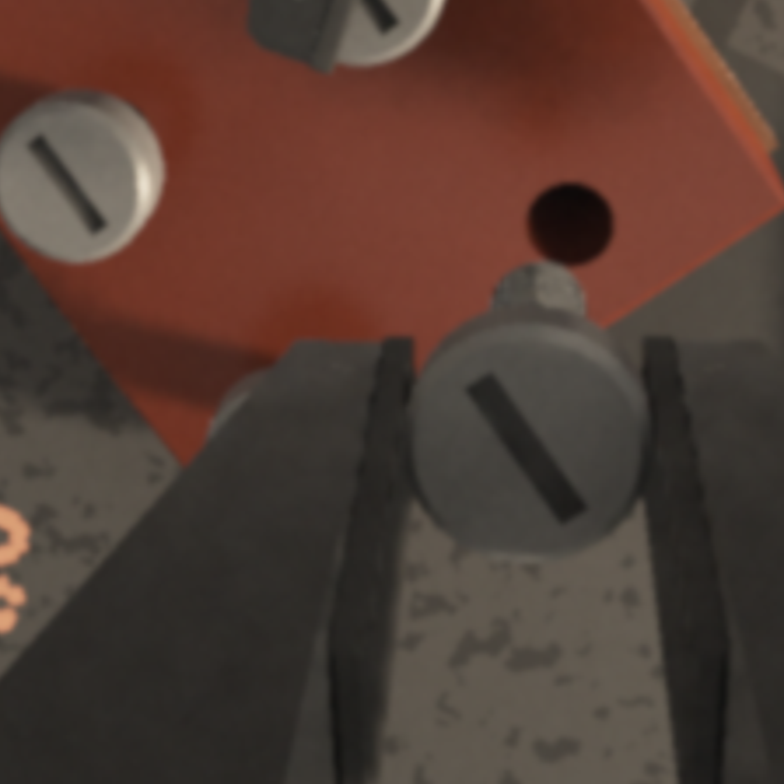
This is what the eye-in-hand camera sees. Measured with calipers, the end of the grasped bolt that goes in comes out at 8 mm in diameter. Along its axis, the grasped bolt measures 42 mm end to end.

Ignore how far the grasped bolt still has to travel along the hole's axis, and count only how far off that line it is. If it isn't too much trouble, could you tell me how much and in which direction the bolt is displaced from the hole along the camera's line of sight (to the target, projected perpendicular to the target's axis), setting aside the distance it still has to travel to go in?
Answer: 2.2 mm toward the camera

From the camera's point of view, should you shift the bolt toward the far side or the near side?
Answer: The far side

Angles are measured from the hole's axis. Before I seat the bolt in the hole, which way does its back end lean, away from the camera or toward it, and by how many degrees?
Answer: Toward the camera, by 7 degrees.

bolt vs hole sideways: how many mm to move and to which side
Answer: 2.9 mm, right

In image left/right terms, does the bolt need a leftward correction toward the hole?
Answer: No

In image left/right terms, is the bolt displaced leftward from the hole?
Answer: Yes
